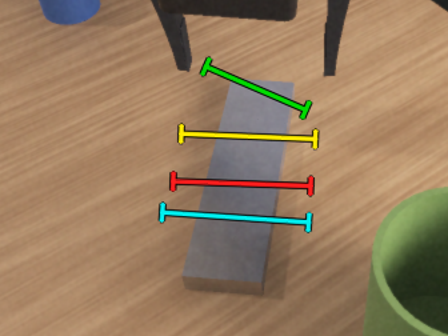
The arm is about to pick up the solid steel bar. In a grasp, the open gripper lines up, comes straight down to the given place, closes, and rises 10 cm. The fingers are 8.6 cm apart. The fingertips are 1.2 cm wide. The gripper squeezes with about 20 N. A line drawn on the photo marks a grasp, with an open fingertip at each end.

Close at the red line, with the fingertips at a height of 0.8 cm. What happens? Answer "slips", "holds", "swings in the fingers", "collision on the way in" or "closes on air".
holds
